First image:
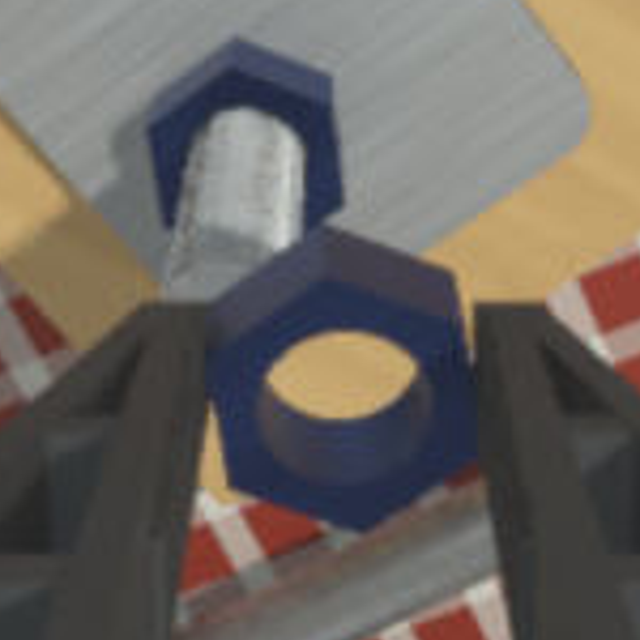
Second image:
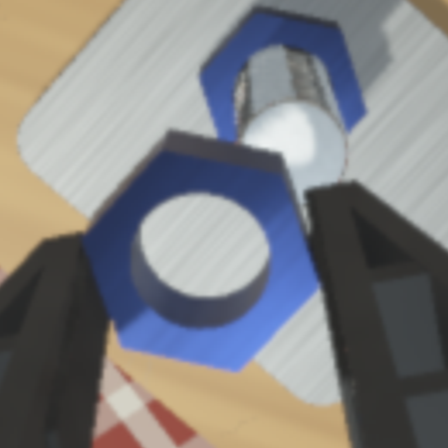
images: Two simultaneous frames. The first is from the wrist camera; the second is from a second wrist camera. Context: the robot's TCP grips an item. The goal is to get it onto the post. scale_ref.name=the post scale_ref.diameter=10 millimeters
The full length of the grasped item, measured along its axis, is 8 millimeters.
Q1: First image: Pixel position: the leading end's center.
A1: (340, 347)

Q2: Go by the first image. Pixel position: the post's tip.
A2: (226, 328)

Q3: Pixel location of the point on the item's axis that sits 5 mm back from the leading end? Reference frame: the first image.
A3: (342, 383)

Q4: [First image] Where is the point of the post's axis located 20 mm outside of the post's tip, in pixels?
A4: (208, 474)

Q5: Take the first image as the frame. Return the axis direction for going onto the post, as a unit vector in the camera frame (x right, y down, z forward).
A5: [0.00, -0.43, 0.90]

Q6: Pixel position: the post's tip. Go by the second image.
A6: (293, 154)

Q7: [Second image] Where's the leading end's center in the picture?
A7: (206, 233)

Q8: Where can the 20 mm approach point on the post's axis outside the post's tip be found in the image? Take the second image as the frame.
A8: (302, 209)

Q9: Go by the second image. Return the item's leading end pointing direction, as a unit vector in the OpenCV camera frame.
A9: [0.05, -0.24, 0.97]

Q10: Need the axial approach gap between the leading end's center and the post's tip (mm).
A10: 9.2 mm

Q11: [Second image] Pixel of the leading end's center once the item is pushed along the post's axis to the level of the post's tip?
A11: (208, 207)

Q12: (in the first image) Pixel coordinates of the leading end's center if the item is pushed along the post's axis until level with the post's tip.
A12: (340, 287)

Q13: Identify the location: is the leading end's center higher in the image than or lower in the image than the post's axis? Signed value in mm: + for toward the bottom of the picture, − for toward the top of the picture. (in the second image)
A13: 4.7

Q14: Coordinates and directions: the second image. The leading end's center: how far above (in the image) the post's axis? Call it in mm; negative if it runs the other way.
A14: -4.7

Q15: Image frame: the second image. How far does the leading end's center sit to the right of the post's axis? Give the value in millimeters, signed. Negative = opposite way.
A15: -7.3

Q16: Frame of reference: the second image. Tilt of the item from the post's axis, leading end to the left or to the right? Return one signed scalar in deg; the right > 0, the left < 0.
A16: 1.9
